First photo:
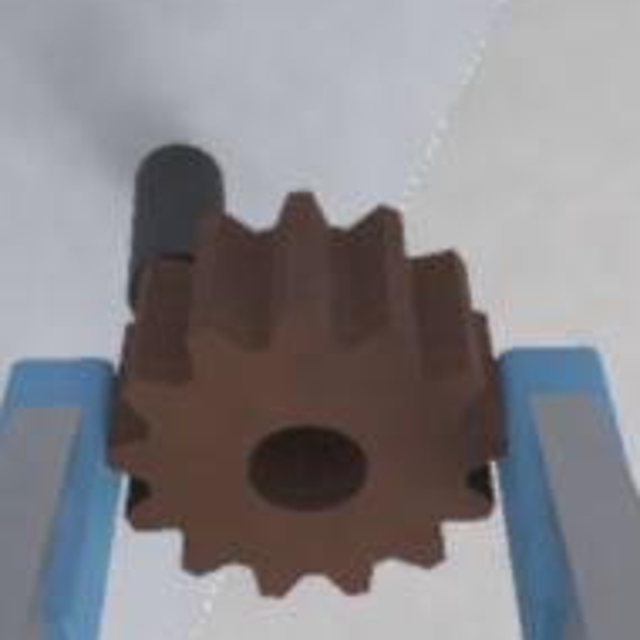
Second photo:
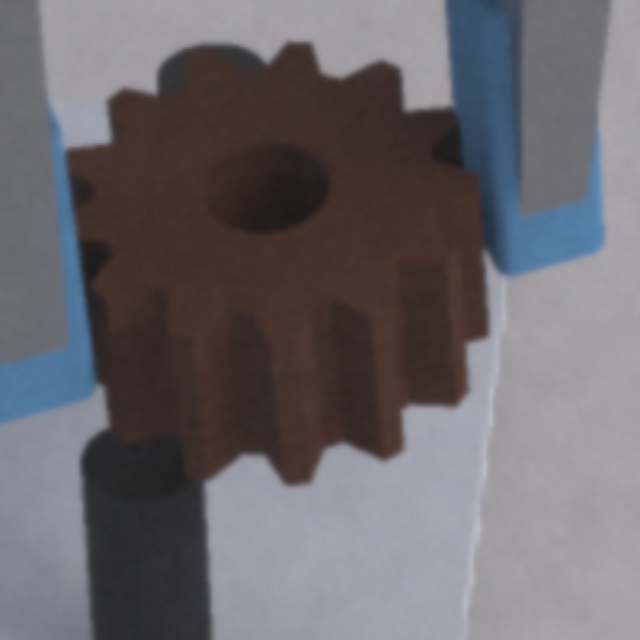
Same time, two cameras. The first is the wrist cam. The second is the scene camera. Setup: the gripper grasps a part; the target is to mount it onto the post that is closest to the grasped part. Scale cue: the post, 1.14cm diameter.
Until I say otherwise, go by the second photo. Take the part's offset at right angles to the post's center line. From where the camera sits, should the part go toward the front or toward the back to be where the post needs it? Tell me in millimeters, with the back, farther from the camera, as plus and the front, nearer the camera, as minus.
-3.8 mm
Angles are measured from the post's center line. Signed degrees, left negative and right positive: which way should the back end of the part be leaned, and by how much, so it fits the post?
+3°
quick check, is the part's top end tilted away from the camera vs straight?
no
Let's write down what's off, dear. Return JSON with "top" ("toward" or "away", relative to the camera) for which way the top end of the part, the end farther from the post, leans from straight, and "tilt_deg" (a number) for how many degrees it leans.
{"top": "toward", "tilt_deg": 6}
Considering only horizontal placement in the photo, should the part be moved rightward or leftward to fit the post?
It should be moved leftward.
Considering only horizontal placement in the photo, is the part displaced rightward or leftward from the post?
It's displaced rightward.
